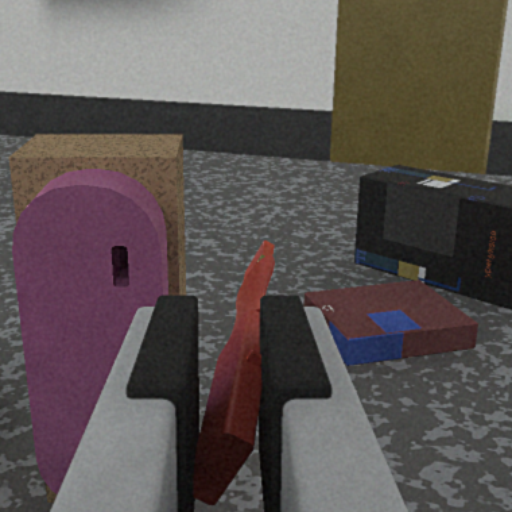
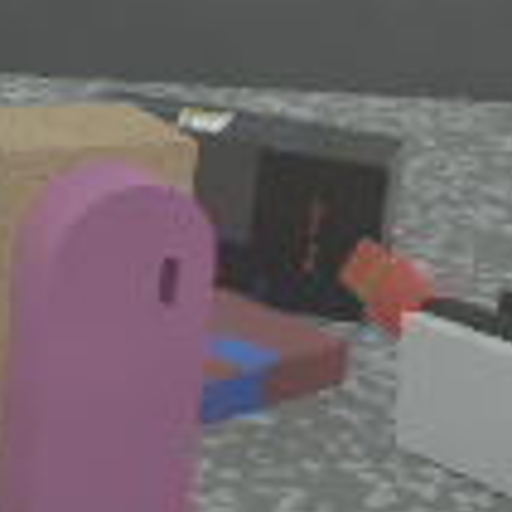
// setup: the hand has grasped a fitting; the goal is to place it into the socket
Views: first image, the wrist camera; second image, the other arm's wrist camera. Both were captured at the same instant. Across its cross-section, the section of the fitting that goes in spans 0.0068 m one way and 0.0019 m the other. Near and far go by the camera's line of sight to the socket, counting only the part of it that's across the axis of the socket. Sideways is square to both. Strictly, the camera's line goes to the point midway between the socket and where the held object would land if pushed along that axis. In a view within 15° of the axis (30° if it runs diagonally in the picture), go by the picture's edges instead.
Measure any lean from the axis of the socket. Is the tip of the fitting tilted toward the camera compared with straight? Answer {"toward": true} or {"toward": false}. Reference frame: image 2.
{"toward": false}
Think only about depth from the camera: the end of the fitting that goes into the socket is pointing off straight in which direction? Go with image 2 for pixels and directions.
Away from the camera
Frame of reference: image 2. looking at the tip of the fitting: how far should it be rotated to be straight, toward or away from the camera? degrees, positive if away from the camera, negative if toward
-4°
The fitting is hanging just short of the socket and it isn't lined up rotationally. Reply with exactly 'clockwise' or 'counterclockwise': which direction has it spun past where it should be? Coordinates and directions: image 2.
clockwise
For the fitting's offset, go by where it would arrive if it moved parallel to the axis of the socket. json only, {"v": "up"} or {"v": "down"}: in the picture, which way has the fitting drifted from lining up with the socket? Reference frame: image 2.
{"v": "up"}
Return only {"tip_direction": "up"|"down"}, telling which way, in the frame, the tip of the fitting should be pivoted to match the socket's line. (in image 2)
{"tip_direction": "down"}
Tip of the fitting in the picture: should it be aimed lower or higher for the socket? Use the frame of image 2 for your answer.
lower
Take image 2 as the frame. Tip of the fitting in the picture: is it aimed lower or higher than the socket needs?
higher
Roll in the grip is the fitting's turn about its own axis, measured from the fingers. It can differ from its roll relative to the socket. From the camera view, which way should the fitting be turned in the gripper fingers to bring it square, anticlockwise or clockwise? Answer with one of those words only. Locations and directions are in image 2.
anticlockwise
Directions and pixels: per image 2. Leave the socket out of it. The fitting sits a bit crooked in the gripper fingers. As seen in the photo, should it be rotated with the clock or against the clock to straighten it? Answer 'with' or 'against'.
against
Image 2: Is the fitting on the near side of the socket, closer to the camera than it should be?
No
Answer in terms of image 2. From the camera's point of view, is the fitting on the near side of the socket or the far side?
The far side.
